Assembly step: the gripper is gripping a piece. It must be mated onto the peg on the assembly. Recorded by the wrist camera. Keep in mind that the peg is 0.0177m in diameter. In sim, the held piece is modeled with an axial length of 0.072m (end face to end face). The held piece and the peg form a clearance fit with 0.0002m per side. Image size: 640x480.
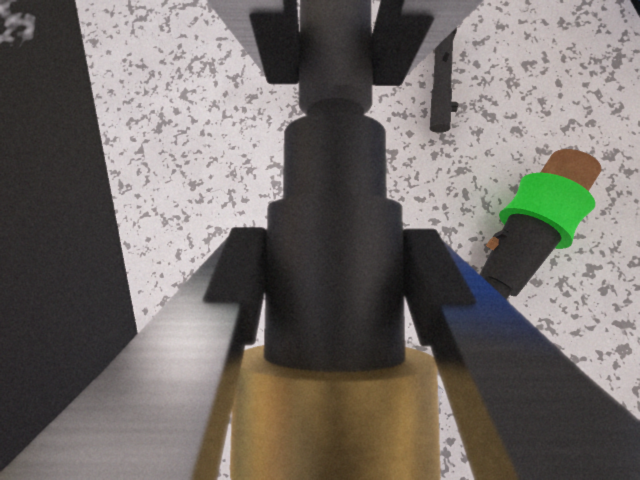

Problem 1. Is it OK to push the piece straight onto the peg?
Yes. It's lined up and straight, so push it straight on.
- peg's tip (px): (335, 112)
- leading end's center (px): (334, 134)
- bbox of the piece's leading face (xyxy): [284, 110, 385, 153]
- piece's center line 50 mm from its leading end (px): (334, 352)
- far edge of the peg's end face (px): (335, 125)
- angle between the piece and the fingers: 51 deg
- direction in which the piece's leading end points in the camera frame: [0.01, -0.99, 0.12]
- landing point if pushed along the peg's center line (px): (334, 112)
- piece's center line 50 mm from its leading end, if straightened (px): (334, 352)
